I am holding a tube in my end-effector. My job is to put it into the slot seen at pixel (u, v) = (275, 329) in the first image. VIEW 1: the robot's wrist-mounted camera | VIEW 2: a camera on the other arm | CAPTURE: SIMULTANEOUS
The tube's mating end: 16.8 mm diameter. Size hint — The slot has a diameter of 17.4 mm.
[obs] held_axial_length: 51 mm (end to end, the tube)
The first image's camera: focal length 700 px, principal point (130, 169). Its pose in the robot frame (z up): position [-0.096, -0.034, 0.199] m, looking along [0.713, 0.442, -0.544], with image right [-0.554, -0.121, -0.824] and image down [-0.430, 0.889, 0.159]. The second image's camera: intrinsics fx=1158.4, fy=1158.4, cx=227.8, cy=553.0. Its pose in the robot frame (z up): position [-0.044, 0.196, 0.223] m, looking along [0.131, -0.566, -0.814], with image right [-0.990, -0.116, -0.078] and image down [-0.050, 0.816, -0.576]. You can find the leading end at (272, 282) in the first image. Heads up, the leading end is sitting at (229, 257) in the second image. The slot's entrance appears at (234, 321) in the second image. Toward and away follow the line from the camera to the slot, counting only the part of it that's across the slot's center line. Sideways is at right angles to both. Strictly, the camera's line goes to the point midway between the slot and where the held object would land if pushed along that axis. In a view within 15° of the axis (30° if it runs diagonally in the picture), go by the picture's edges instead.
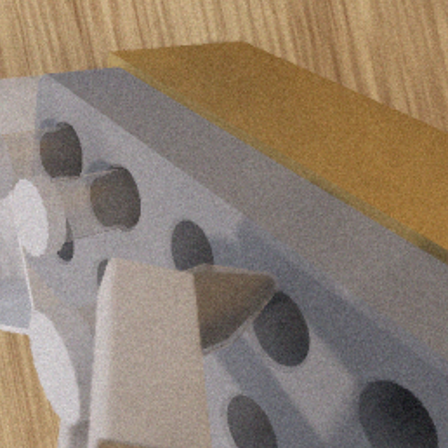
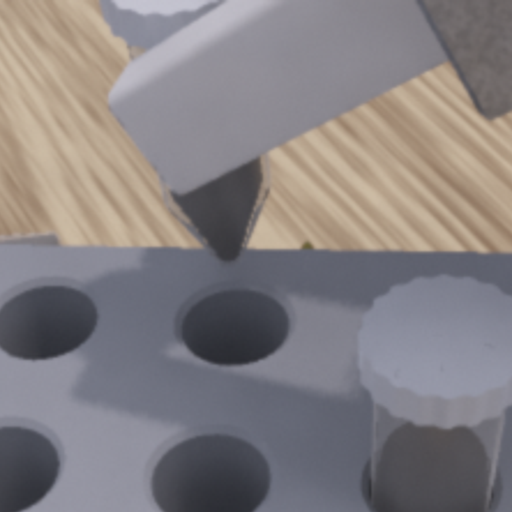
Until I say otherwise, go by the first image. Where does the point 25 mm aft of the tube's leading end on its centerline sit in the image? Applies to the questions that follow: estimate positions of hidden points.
(175, 320)

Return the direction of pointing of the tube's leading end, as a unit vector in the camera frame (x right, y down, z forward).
[0.86, -0.22, 0.47]

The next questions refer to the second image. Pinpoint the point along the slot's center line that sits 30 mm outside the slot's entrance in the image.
(218, 160)

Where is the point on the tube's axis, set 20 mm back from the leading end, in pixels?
(211, 160)

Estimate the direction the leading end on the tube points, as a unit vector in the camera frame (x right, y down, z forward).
[0.13, 0.50, 0.86]

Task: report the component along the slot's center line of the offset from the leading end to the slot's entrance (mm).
2.7

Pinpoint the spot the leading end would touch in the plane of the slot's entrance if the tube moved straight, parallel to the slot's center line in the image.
(230, 270)

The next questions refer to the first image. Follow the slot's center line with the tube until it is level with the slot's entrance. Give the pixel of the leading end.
(281, 279)

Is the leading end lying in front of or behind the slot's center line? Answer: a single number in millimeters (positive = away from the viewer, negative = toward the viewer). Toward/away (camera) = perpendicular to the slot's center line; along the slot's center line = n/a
-7.8

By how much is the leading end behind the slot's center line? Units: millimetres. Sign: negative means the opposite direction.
-7.8

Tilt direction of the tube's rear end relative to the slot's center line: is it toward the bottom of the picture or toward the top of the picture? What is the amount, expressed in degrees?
2° down

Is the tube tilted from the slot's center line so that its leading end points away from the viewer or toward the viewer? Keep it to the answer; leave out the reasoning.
Toward

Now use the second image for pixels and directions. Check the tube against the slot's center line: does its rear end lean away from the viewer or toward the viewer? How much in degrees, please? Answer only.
5° toward

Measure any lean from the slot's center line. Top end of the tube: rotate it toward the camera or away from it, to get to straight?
Away
